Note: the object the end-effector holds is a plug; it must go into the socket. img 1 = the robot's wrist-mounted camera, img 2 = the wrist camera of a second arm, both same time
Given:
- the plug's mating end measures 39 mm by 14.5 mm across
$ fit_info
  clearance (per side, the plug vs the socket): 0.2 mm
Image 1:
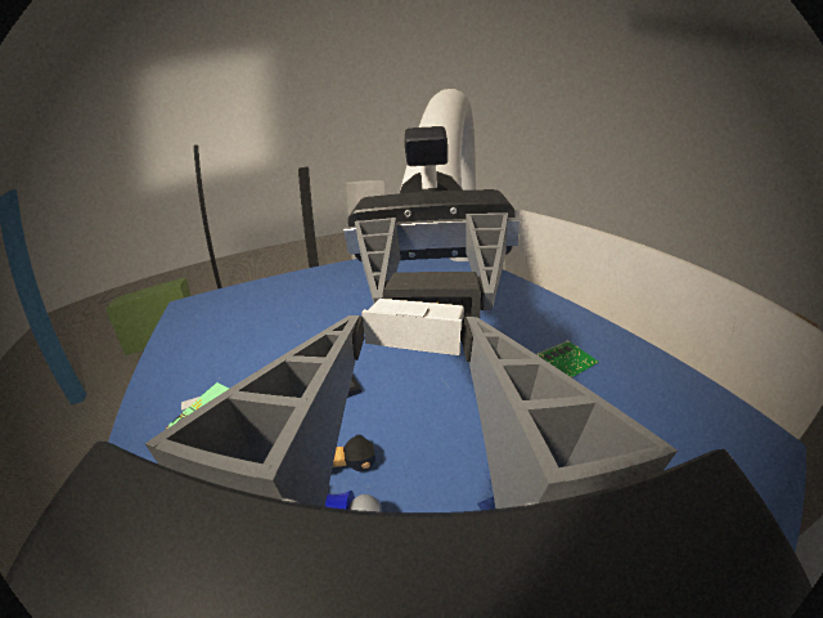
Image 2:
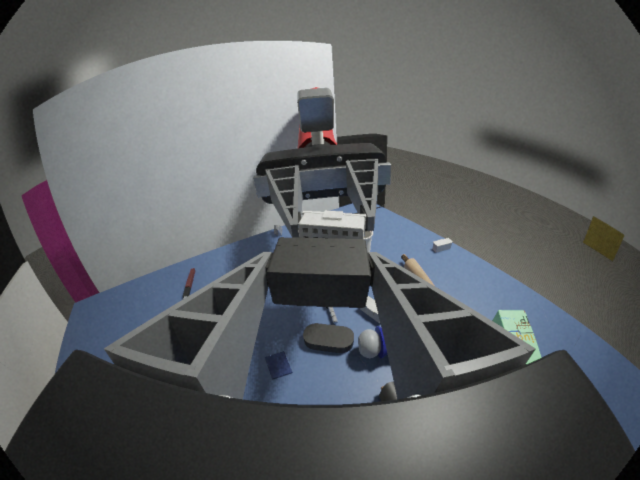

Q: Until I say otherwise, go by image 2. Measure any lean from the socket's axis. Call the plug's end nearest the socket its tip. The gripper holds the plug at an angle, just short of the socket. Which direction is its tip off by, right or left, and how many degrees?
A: Left, 8.4 degrees

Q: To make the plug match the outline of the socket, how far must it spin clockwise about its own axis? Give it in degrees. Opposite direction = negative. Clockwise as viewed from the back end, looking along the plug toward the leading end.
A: -2.0

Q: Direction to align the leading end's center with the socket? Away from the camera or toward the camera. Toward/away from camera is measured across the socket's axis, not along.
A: Away

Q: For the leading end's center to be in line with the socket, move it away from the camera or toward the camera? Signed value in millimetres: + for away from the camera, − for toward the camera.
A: +3.7

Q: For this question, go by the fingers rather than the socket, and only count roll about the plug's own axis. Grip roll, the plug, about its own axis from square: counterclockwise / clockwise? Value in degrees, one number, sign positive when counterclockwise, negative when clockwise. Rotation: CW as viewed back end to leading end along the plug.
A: +2.1
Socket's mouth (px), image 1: (431, 311)
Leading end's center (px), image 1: (419, 316)
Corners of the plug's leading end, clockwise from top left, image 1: (378, 298), (464, 305), (462, 335), (380, 326)
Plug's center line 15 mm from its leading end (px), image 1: (410, 332)
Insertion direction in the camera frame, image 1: [0.13, -0.41, 0.90]
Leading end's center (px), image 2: (330, 236)
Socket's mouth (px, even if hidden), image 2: (321, 255)
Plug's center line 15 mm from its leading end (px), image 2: (334, 223)
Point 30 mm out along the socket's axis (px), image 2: (324, 226)
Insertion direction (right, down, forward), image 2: [-0.07, 0.57, -0.82]
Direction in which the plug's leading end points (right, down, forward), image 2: [-0.21, 0.57, -0.79]
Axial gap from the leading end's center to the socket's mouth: 13.8 mm
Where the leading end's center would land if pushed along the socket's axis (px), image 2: (329, 250)
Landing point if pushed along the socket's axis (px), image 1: (422, 304)

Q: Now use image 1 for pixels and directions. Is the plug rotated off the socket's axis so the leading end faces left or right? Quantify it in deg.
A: Right, 8.4°
